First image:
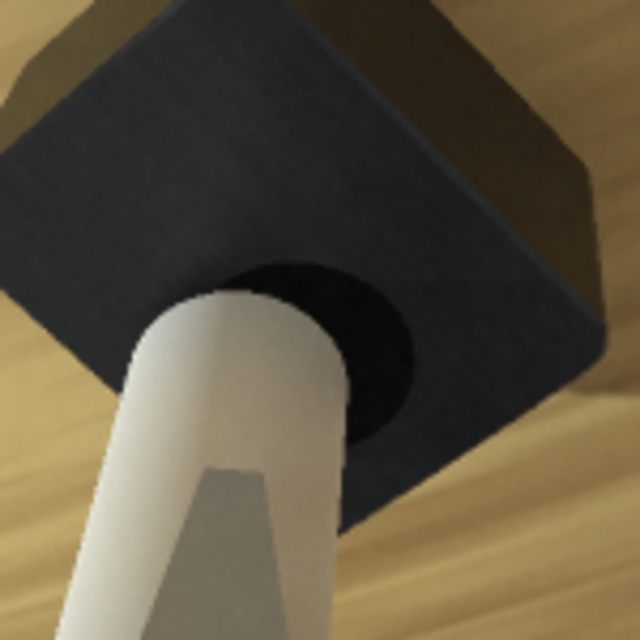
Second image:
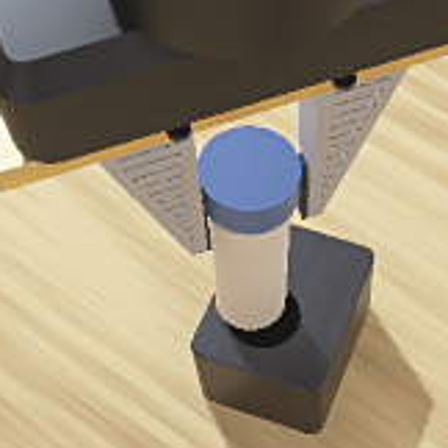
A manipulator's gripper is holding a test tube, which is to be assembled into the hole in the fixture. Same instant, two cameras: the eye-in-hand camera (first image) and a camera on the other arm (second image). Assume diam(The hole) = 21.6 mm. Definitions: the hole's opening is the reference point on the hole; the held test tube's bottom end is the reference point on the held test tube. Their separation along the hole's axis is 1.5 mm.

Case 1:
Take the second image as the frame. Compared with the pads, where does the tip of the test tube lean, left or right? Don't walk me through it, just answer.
Left
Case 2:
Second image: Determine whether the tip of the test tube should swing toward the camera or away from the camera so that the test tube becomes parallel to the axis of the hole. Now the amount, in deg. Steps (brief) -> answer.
Tip at (250, 300)
50 mm back along its center line: (249, 198)
If it were straight, that would be at (238, 195)
The difference has a component of 3.6 px toward the camera
At about 3.35 px/mm, that's 3.6 / 3.35 = 1.1 mm
Its back end leans asin(1.1 / 50) = 1° that way, so its tip points away from the camera
So: 1 deg toward
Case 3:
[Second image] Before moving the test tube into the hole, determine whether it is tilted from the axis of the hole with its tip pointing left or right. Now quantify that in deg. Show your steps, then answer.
Tip at (250, 300)
50 mm back along its center line: (249, 198)
If it were straight, that would be at (238, 195)
The difference has a component of 11.0 px right
At about 4.07 px/mm, that's 11.0 / 4.07 = 2.7 mm
Its back end leans asin(2.7 / 50) = 3° that way, so its tip points left
So: 3 deg left
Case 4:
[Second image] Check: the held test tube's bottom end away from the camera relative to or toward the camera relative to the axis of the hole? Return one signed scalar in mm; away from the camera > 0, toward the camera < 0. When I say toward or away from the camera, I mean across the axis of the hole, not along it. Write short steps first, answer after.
The second image: tip at (250, 300), hole at (264, 315)
The first image: tip at (239, 381), hole at (300, 360)
Let g be the gap along the axis, d the offset away from the second image's camera, and s the offset to the right in the second image
s ≈ -3.4 mm
In the second image it looks 4.8 mm out along the axis: 0.5 g + 0.87 d + 0.01 s = 4.8
In the first image it looks 2.8 mm out along the axis: 0.57 g - 0.17 d - 0.8 s = 2.8
Solving: g = 1.5 mm, d = 4.7 mm
So: 4.7
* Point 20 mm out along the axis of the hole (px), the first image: (276, 493)
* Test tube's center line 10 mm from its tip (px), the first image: (228, 441)
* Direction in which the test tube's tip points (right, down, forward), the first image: [0.14, -0.39, 0.91]
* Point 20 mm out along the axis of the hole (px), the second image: (260, 279)
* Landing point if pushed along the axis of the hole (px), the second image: (250, 302)
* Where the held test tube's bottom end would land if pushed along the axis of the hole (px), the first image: (241, 372)
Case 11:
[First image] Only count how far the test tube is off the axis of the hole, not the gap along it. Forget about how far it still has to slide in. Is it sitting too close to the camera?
No
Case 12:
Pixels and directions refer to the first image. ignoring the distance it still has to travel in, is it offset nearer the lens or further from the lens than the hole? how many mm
further from the lens, 2.5 mm
